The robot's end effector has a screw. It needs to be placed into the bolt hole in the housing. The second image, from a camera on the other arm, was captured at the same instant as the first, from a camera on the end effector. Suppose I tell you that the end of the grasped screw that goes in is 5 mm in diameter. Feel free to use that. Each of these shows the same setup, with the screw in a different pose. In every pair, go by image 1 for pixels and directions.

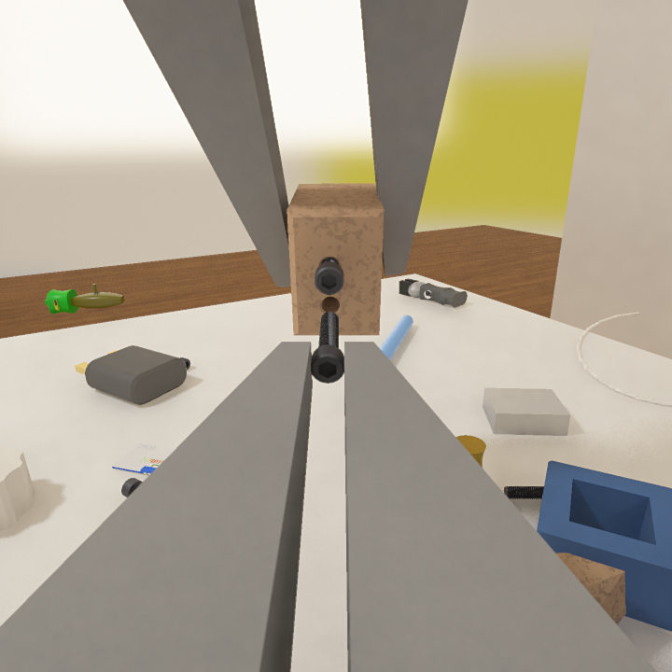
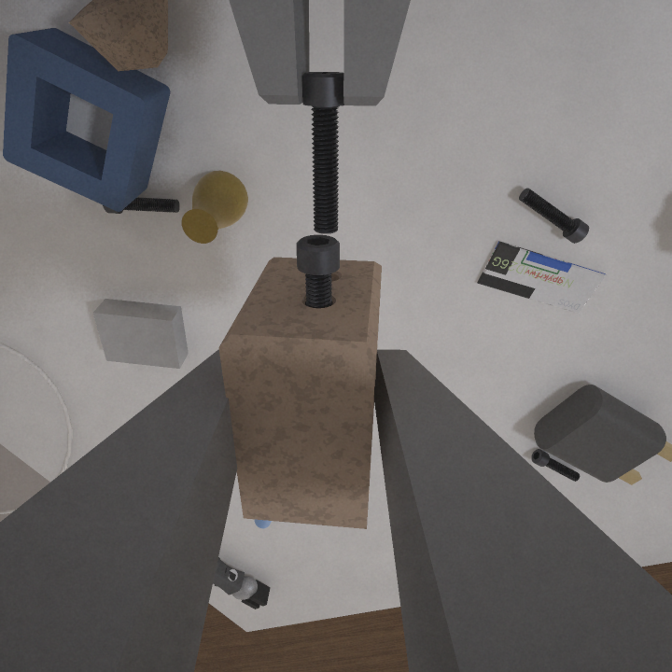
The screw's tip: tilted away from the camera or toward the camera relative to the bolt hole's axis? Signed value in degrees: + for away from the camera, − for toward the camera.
0.0
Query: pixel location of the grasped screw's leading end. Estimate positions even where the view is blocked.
[329, 319]
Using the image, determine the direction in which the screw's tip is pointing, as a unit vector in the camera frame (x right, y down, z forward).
[0.00, -0.45, 0.89]

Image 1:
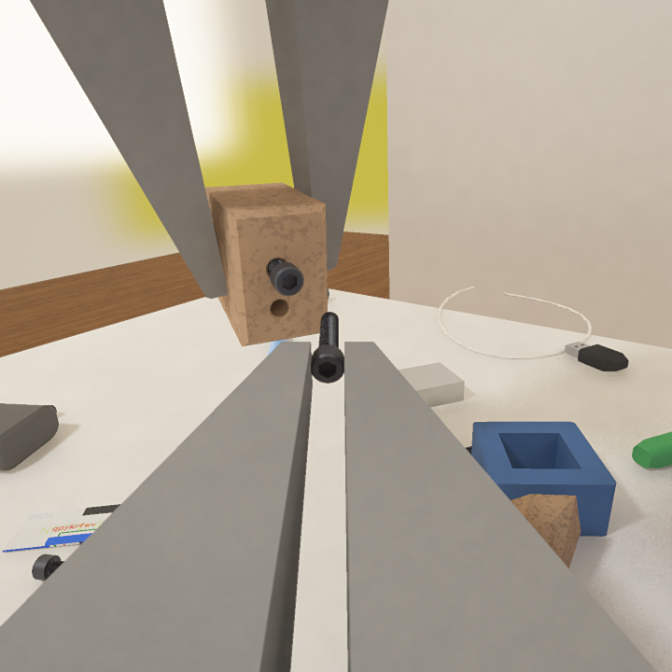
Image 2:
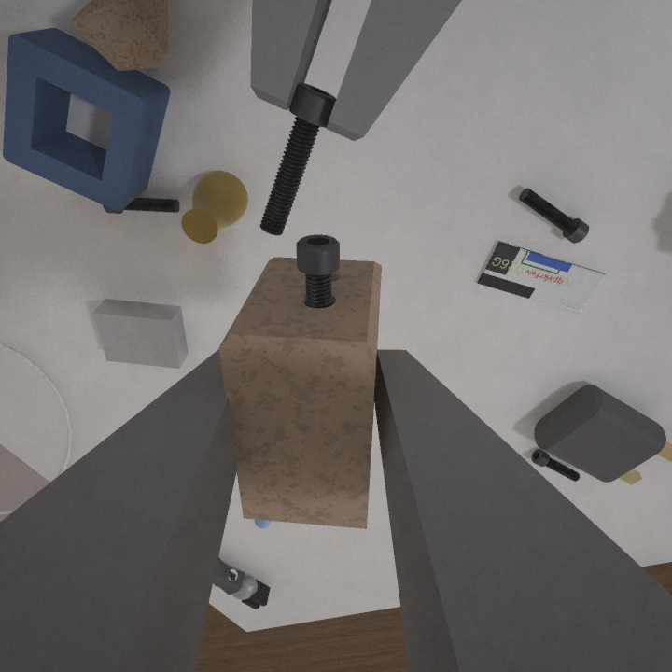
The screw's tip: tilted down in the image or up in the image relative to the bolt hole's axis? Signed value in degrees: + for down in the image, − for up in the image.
-0.9
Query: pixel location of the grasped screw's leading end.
[329, 319]
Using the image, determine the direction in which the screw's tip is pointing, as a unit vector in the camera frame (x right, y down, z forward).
[0.00, -0.45, 0.89]

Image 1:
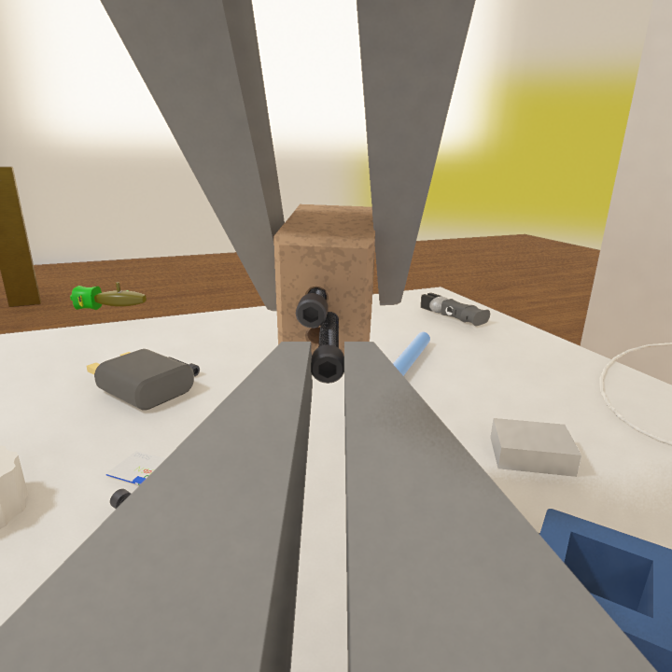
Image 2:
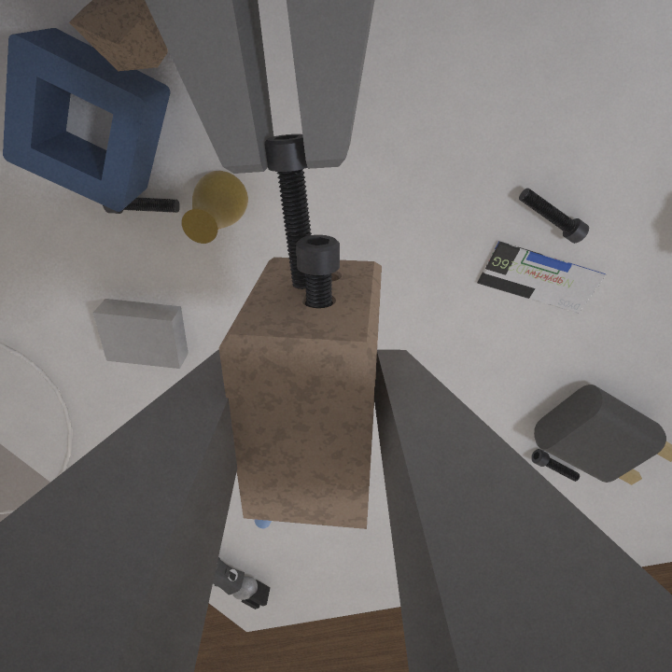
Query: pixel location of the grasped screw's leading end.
[329, 319]
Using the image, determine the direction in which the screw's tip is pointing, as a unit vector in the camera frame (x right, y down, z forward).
[0.00, -0.45, 0.89]

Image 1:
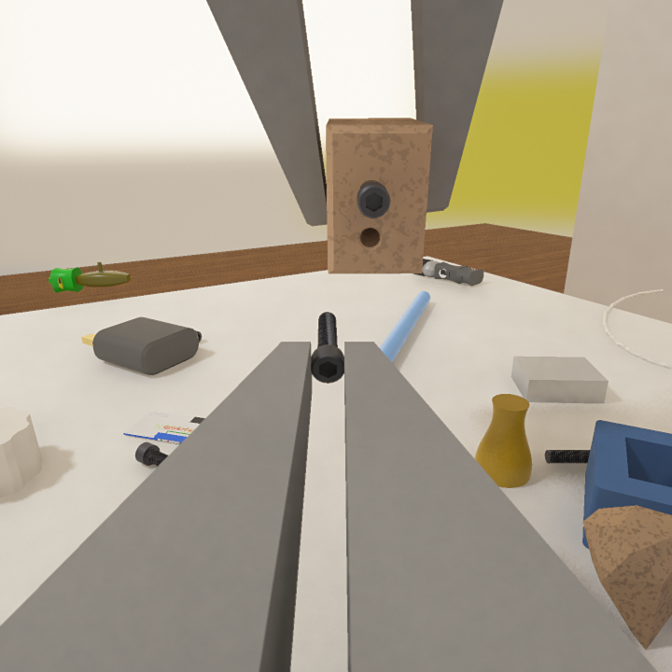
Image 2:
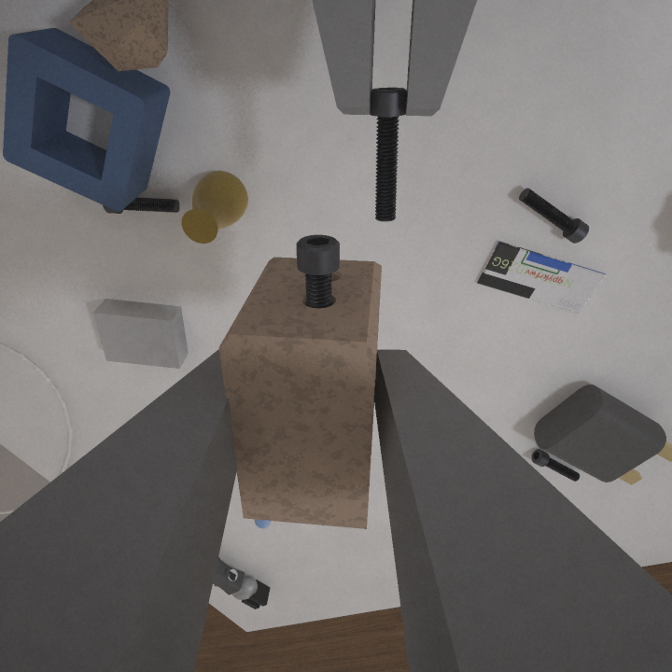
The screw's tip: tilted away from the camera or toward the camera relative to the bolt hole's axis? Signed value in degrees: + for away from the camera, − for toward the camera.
0.1
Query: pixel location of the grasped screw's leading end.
[327, 319]
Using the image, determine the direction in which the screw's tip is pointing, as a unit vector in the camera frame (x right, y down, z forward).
[-0.03, -0.45, 0.89]

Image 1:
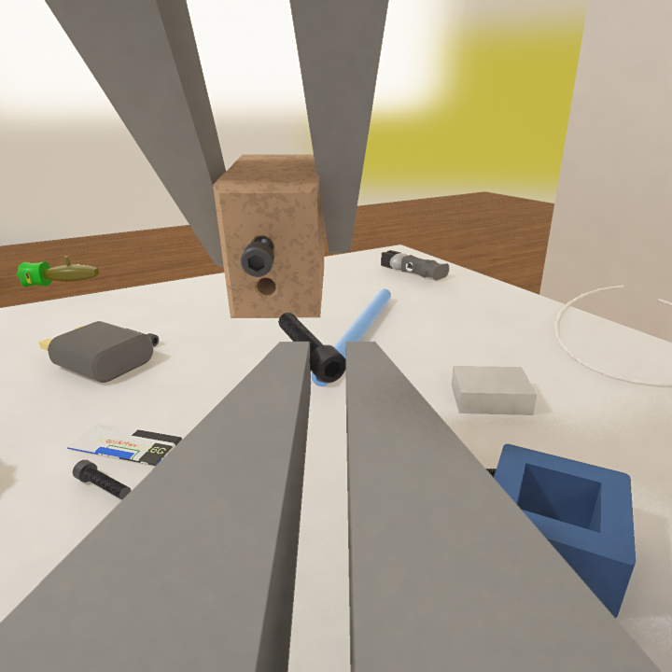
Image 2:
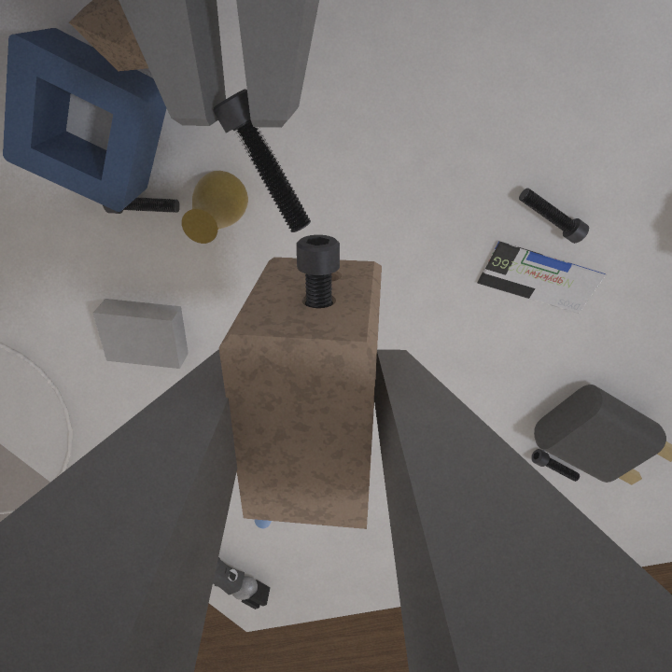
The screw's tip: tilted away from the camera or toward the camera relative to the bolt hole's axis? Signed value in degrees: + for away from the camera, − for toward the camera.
9.4
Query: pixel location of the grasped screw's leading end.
[286, 320]
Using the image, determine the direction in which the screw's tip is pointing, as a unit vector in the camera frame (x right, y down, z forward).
[-0.46, -0.43, 0.78]

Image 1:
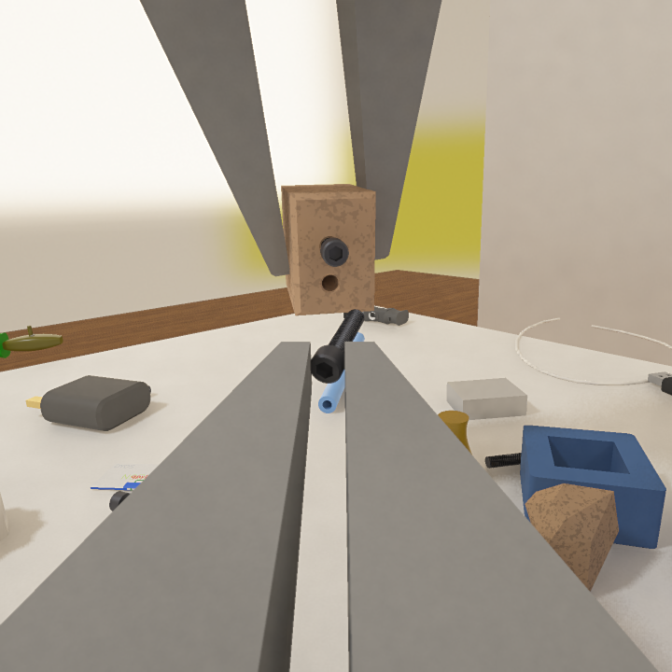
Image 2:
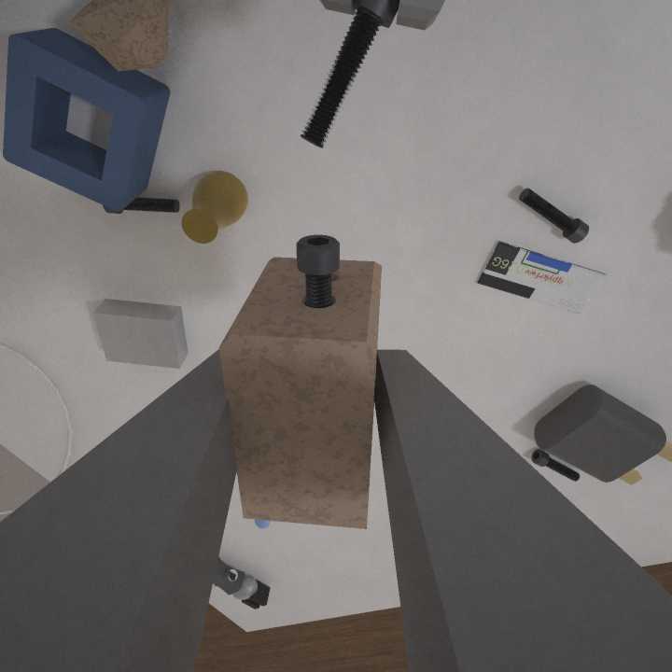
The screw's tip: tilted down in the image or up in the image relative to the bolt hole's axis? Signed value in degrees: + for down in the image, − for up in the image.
-8.6
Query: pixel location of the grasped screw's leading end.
[356, 316]
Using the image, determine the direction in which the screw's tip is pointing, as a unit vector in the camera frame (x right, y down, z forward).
[0.29, -0.48, 0.83]
